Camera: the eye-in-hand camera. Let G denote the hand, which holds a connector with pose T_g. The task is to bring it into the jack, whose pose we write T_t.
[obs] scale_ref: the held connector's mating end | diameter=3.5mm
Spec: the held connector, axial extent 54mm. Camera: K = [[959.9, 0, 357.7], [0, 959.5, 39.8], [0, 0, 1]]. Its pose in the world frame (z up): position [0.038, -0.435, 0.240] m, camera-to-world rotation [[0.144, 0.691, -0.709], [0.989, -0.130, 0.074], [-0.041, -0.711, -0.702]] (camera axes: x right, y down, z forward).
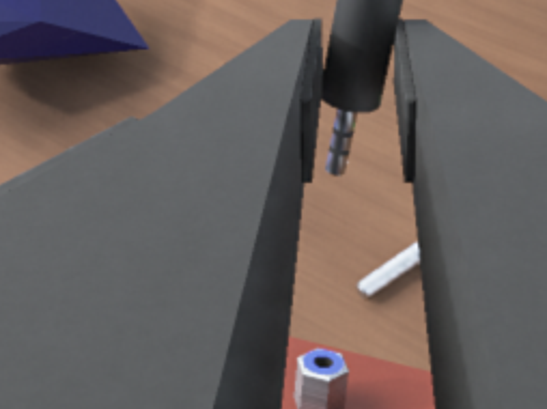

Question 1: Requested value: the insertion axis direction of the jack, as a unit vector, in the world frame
[0.45, -0.20, -0.87]

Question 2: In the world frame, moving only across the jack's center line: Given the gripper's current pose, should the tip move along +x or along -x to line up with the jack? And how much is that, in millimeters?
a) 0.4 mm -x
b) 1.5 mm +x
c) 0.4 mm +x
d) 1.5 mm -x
d

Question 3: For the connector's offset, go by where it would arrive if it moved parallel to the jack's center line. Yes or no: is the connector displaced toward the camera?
Yes

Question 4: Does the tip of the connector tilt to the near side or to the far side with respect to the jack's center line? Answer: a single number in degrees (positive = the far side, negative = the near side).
5

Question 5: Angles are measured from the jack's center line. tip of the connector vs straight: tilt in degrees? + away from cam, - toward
+5°

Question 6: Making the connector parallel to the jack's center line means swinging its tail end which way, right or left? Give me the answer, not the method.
Left

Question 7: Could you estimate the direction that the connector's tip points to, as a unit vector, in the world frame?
[0.35, -0.27, -0.90]
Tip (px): x=334, y=172
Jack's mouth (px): x=323, y=362
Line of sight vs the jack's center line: 55°
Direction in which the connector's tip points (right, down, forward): [-0.18, 0.91, 0.36]
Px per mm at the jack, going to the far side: 3.3
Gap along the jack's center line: 38.3 mm
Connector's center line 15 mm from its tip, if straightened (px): x=343, y=88
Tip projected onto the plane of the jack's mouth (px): x=314, y=368
